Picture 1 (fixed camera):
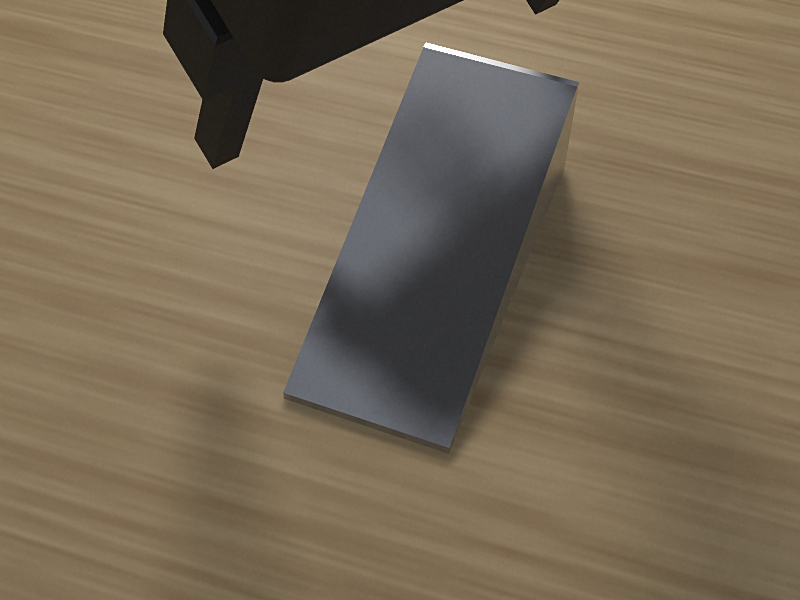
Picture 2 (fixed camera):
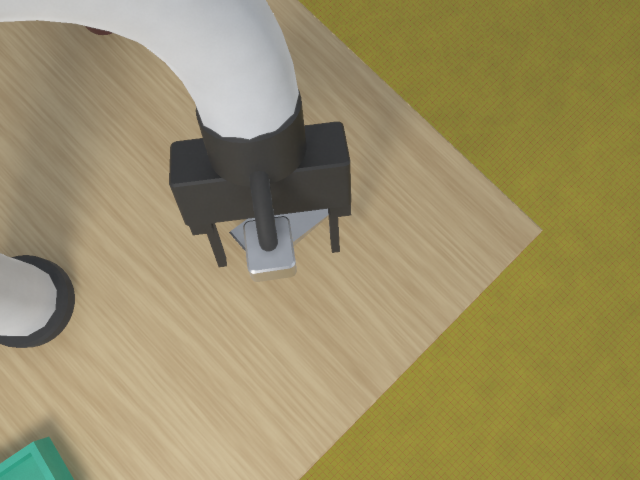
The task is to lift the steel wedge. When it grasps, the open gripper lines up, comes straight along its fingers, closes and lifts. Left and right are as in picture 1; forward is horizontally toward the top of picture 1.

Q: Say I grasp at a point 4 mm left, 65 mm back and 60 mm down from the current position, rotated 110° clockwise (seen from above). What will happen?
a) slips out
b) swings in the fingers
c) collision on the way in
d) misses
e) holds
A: c
